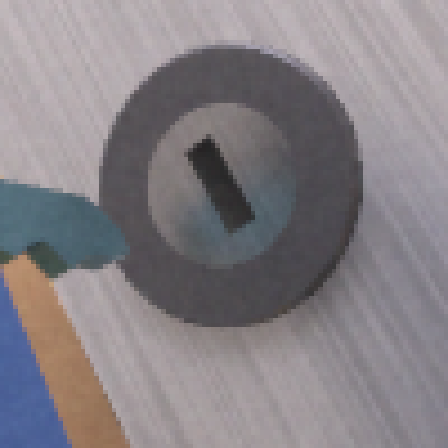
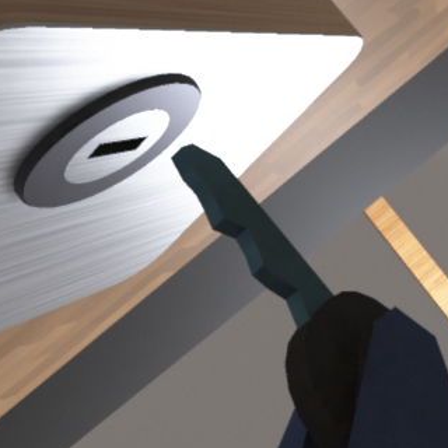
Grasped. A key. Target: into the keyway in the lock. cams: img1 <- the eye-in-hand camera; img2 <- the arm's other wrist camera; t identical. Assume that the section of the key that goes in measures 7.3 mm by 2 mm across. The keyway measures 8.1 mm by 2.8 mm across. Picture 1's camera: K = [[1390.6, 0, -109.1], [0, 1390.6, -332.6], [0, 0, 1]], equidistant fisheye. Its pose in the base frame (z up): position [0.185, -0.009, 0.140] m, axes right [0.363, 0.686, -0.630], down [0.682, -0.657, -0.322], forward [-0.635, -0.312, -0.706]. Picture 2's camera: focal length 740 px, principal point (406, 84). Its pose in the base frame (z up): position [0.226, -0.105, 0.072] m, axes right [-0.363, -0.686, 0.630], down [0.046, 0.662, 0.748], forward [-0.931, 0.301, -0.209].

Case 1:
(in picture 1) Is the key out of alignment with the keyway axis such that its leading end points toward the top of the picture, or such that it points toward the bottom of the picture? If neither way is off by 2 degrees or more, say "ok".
Down
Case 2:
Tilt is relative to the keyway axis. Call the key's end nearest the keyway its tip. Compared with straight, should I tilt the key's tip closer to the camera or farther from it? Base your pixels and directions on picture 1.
Farther from the camera.
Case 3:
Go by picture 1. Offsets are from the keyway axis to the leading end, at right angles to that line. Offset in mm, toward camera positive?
-6 mm
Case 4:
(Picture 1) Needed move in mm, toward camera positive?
6 mm
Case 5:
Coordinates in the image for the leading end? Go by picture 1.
(115, 245)
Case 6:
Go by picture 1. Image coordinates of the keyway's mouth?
(220, 184)
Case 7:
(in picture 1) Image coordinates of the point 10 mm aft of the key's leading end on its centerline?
(41, 235)
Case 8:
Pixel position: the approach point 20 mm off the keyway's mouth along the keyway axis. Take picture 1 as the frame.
(91, 179)
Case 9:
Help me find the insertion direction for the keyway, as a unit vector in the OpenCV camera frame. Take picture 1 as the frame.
[0.63, 0.32, 0.71]
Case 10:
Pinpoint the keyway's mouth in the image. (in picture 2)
(118, 146)
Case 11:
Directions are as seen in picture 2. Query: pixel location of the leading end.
(181, 150)
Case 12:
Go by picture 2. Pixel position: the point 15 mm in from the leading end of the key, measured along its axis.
(266, 254)
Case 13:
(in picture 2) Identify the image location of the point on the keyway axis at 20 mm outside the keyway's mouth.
(216, 282)
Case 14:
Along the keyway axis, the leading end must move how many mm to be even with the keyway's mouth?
7 mm
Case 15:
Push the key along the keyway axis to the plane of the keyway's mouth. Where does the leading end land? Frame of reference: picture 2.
(148, 106)
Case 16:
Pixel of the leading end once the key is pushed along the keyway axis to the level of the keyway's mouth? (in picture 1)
(155, 244)
